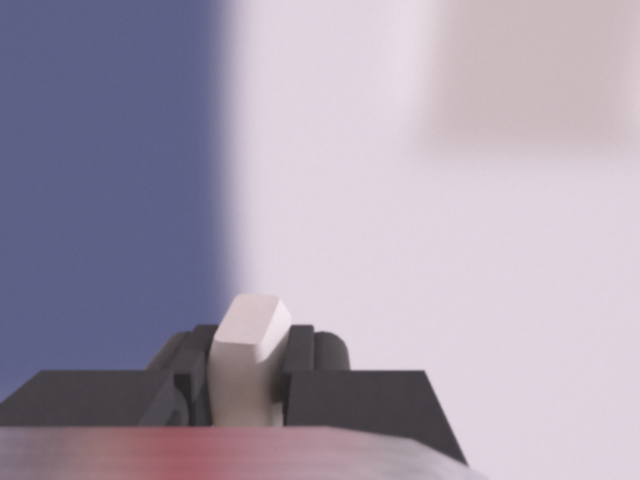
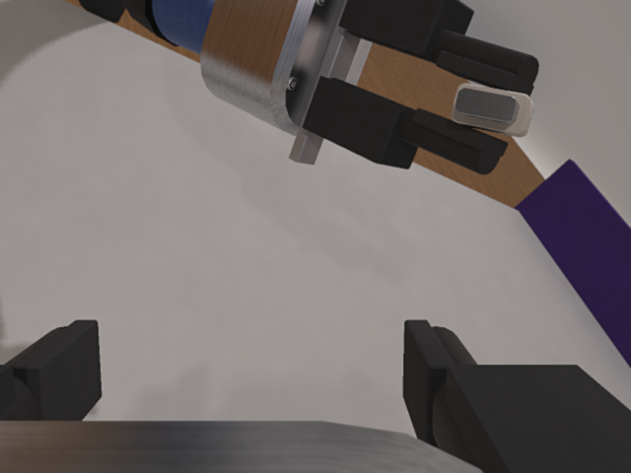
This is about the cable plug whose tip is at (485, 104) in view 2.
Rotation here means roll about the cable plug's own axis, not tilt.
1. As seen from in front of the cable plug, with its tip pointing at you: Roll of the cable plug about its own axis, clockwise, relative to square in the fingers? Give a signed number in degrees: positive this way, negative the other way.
-9
